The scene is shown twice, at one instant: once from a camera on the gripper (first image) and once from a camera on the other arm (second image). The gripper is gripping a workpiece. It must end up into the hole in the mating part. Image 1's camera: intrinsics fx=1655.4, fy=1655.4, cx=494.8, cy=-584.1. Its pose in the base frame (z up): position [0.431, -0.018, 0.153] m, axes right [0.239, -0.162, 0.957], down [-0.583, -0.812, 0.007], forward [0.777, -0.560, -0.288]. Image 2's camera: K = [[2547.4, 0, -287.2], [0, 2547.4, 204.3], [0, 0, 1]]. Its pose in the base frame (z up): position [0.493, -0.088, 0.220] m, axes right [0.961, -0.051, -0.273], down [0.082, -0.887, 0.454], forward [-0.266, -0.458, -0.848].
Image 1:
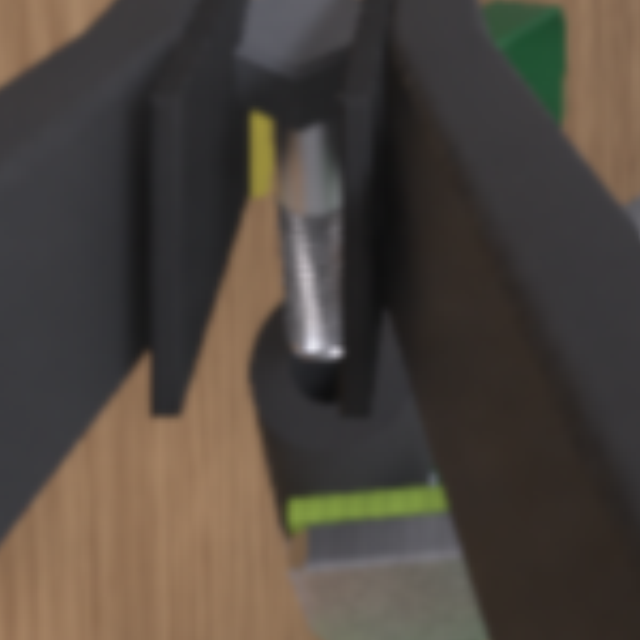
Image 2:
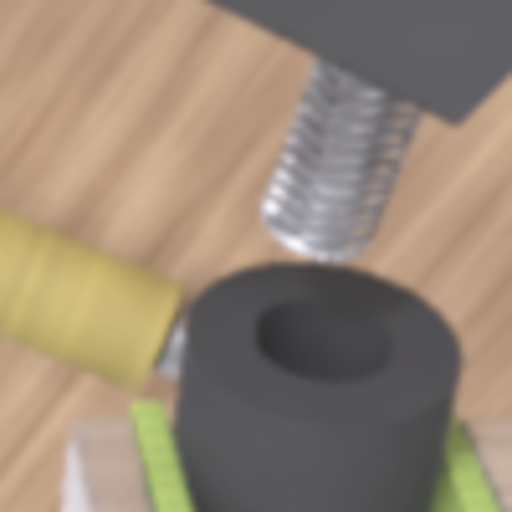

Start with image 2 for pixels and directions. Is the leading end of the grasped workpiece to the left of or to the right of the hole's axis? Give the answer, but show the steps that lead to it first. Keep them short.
Tip at (314, 227), hole at (323, 339)
Gap along the axis ≈ 7.1 mm
Pushed straight in, it lands at (296, 338)
Its miss has a component of 26.4 px left
Scale that way ≈ 19.63 px/mm
Offset = 26.4 / 19.63 = 1.3 mm
Answer: Left
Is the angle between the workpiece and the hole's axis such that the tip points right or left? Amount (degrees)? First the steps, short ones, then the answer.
Tip at (314, 227)
10 mm back along its center line: (377, 64)
If it were straight, that would be at (342, 58)
The difference has a component of 35.7 px right
At about 21.19 px/mm, that's 35.7 / 21.19 = 1.7 mm
Its back end leans asin(1.7 / 10) = 10° that way, so its tip points left
Answer: Left, 10°
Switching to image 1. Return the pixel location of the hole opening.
(333, 359)
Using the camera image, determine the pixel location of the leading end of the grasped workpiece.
(323, 327)
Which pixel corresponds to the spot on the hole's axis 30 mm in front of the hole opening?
(296, 132)
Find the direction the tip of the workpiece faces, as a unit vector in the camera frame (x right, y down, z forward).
[0.01, 0.93, 0.37]
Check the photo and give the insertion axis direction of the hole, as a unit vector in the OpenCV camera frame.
[0.04, 0.85, 0.52]
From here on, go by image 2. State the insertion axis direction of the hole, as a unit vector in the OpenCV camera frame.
[0.00, 0.82, 0.57]
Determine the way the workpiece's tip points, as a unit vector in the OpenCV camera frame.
[-0.17, 0.79, 0.59]
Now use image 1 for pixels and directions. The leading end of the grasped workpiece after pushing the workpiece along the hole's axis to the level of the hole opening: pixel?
(331, 376)
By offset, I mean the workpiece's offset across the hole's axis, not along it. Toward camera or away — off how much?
1.3 mm toward the camera.
